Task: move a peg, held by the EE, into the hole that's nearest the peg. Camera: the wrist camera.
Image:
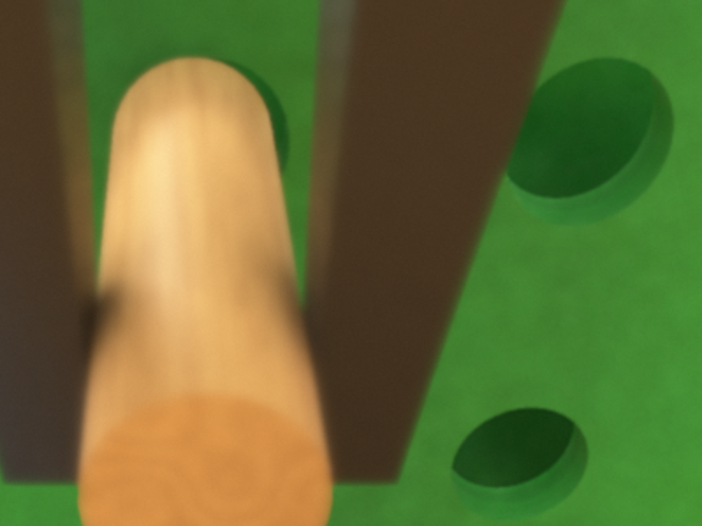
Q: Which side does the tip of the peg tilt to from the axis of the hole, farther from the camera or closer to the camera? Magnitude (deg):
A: Closer, 1 deg
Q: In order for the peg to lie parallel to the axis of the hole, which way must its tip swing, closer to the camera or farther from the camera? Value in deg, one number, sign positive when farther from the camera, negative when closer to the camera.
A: 1
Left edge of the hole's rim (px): (125, 145)
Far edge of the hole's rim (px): (206, 226)
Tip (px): (192, 142)
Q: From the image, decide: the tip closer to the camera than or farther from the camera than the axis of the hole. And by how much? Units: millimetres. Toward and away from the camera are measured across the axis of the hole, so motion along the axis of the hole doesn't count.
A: Closer, 0.4 mm
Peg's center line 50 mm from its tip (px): (202, 427)
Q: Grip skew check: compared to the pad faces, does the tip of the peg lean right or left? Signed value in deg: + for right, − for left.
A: -1
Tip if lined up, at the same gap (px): (207, 146)
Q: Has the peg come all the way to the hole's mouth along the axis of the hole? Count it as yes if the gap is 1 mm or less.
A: Yes
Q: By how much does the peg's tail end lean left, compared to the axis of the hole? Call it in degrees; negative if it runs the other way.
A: -1
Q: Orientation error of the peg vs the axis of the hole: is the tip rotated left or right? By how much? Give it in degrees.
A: Left, 1 deg
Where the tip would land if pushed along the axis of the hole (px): (192, 141)
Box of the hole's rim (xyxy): [125, 58, 289, 225]
